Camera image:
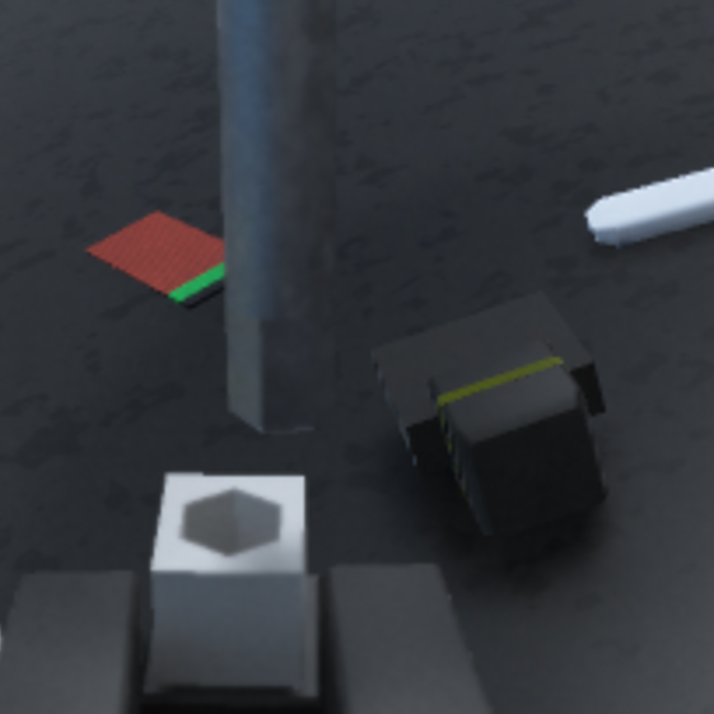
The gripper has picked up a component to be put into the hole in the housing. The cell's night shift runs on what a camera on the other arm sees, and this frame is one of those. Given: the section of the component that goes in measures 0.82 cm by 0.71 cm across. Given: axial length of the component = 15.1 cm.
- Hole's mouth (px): [231, 521]
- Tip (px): [282, 411]
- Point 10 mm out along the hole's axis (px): [228, 412]
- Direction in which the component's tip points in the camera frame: [0.02, 0.92, 0.39]
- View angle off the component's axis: 59°
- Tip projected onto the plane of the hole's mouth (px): [283, 512]
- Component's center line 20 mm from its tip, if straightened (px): [278, 171]
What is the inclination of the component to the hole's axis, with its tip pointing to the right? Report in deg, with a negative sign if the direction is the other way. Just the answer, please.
0
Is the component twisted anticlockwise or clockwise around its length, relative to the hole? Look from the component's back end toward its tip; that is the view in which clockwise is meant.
Clockwise
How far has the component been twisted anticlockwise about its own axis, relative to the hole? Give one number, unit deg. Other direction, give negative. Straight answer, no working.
-20
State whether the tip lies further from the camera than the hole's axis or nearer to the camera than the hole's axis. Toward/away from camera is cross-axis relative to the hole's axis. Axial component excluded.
Further
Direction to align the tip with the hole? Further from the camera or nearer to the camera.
Nearer
